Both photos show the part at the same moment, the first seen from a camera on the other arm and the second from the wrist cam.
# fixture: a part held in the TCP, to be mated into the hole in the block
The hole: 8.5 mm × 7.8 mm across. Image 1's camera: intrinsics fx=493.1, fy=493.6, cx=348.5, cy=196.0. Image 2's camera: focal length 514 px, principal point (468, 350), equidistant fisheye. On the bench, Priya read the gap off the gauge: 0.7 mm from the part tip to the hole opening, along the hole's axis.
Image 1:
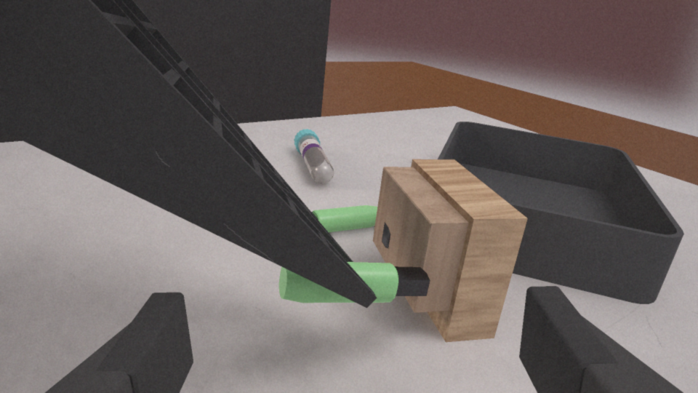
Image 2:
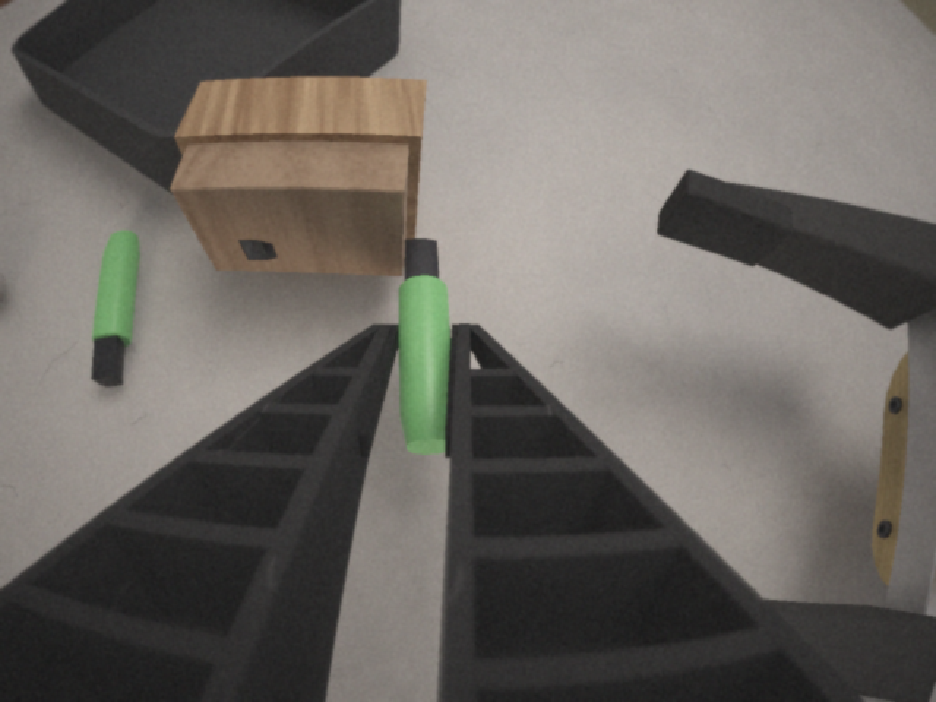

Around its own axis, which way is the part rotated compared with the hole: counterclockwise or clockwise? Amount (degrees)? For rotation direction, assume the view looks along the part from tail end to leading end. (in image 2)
counterclockwise, 6.8 deg
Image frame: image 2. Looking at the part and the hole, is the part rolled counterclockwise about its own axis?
yes
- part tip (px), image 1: (423, 283)
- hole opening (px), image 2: (259, 250)
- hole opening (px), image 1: (386, 236)
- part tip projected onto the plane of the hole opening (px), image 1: (425, 283)
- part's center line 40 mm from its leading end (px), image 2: (427, 412)
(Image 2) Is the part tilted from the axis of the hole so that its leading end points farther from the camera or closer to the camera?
farther
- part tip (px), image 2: (421, 248)
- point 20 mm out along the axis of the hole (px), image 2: (243, 325)
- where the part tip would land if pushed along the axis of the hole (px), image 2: (422, 246)
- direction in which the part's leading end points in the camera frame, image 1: [0.93, 0.07, 0.36]
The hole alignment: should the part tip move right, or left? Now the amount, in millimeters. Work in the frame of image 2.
left, 39 mm
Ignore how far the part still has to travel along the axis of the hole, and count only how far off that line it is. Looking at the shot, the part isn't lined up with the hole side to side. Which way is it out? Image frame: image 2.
Right
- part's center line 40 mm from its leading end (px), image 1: (305, 281)
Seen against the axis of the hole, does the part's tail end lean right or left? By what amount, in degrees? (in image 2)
right, 2.6 deg
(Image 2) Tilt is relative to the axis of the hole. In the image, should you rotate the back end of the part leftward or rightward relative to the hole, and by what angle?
Leftward, 2.6°
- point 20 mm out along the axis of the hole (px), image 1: (337, 237)
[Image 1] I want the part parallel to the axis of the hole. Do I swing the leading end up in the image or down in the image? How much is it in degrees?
up, 3.4 deg
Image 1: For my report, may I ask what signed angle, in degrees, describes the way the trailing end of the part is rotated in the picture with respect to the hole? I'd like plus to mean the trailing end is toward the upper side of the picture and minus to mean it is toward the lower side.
+3.4°
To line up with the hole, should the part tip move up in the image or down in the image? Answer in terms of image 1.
up
